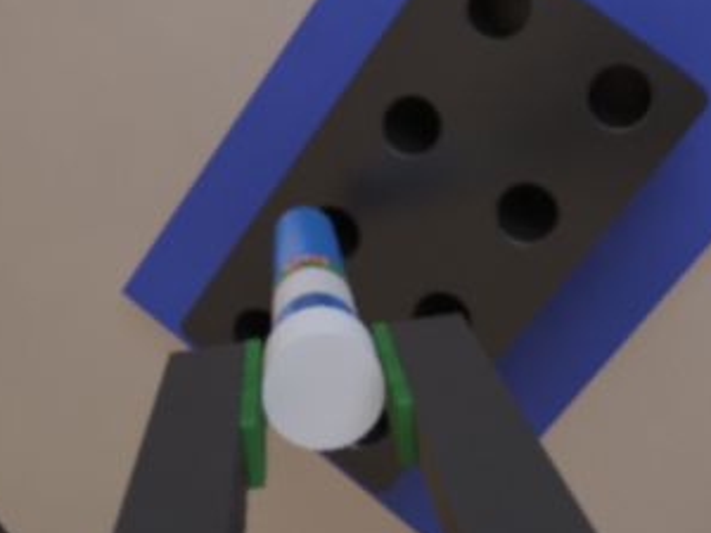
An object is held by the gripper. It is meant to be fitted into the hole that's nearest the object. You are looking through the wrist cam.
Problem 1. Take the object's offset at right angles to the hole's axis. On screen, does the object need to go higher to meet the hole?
No
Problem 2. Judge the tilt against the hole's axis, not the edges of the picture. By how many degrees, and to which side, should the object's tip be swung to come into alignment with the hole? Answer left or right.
19 degrees, right
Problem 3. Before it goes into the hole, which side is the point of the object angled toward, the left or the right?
It's angled toward the left.
